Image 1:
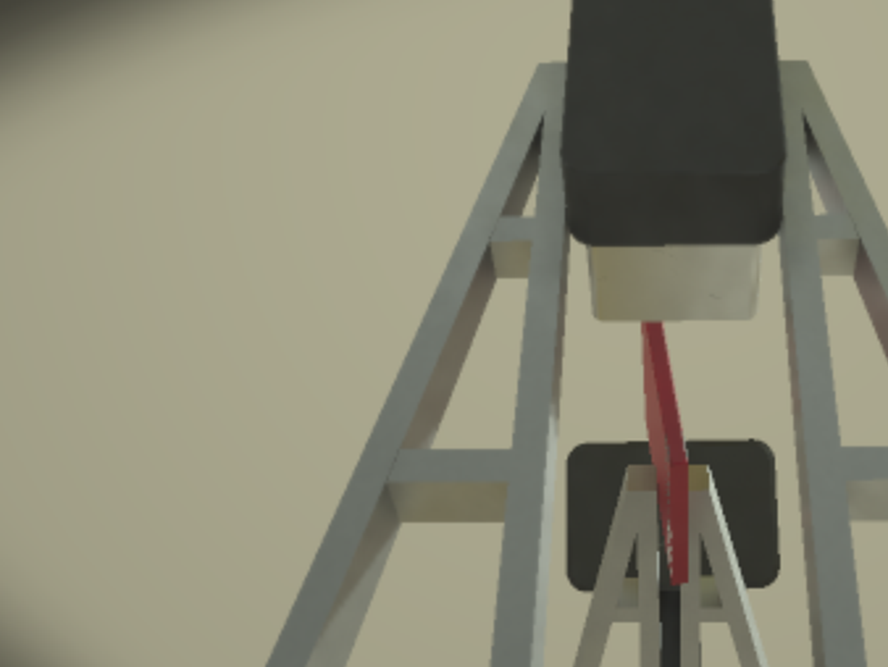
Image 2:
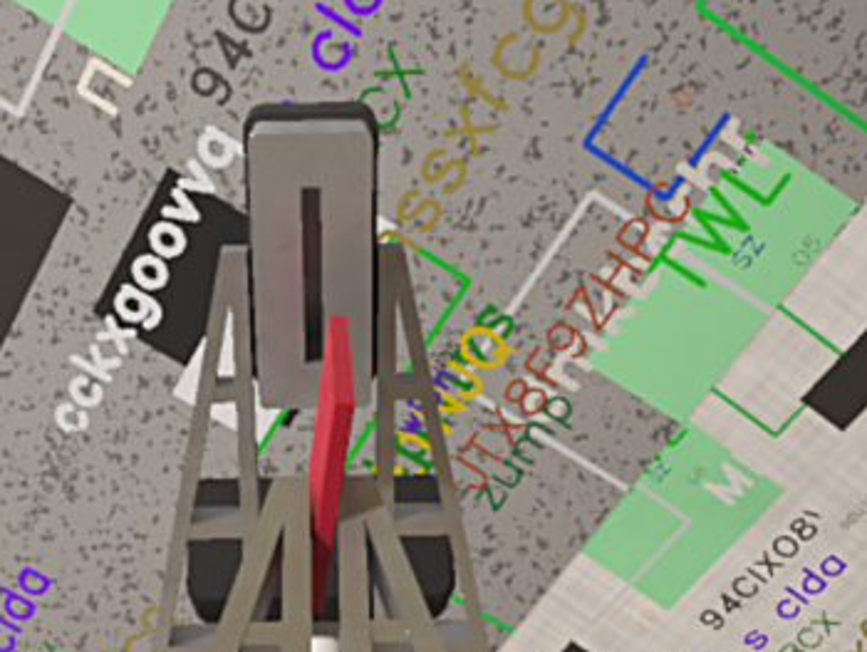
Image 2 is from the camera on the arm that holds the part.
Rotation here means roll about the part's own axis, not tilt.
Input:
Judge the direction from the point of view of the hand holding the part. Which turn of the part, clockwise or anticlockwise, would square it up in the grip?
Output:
anticlockwise
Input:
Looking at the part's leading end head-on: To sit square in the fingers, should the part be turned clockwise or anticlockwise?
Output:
clockwise
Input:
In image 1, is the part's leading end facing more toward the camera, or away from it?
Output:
toward
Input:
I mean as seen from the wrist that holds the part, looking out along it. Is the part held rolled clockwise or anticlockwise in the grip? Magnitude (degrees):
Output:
9 degrees clockwise
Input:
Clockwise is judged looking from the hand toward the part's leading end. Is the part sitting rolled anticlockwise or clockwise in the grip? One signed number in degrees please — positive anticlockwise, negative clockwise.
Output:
-9
